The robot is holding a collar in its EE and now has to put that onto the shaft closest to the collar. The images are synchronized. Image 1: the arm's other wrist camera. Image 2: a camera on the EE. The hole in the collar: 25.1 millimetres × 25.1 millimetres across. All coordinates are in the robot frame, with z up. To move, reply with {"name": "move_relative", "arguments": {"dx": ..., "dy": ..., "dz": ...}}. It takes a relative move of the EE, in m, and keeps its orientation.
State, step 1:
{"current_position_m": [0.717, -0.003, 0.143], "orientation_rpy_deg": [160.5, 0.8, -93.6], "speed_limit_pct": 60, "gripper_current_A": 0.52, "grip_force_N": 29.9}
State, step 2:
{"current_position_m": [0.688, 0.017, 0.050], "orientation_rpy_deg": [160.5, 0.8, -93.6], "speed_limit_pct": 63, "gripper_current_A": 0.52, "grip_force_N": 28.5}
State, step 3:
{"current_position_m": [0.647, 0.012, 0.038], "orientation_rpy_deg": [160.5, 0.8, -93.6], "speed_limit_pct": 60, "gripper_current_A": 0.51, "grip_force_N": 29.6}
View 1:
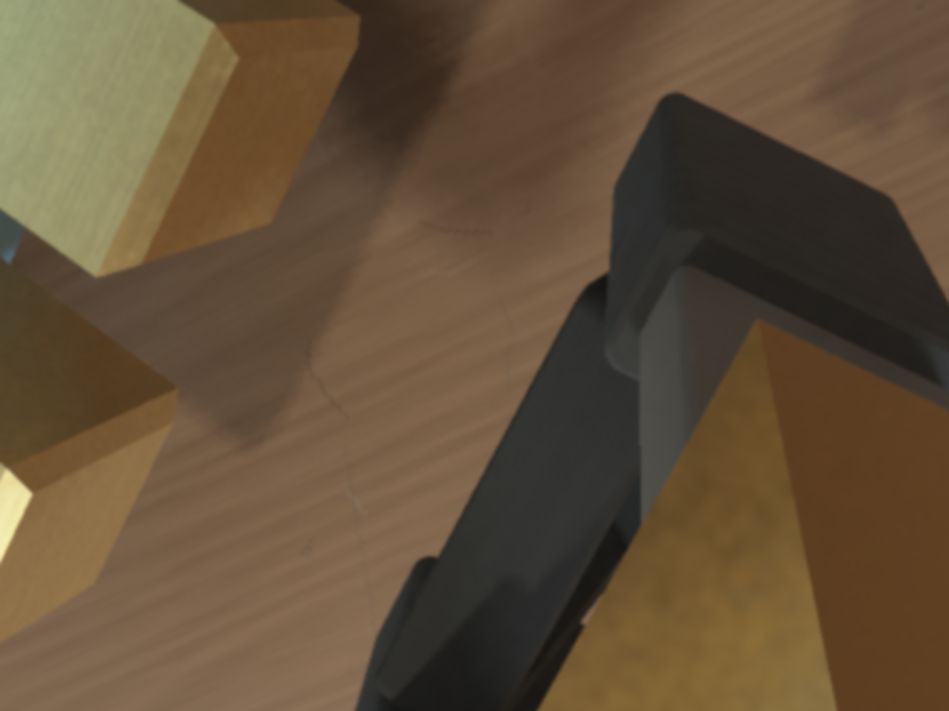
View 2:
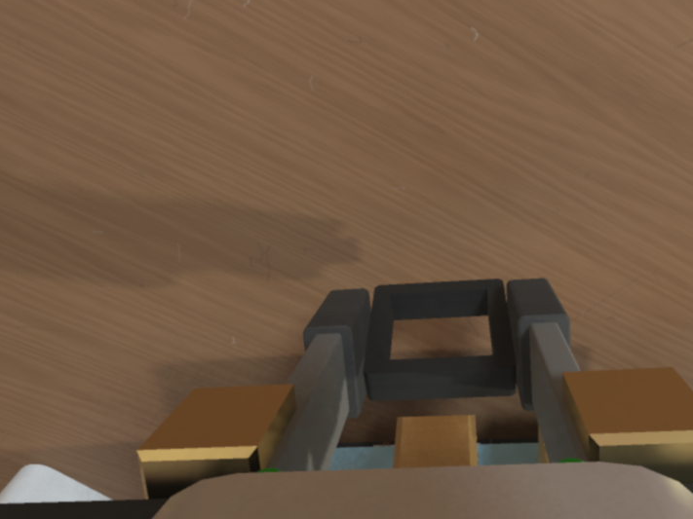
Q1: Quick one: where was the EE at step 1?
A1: [0.717, -0.003, 0.143]
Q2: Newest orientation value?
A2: [160.5, 0.8, -93.6]
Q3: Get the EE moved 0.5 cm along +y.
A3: {"name": "move_relative", "arguments": {"dx": 0.000, "dy": 0.005, "dz": 0.000}}
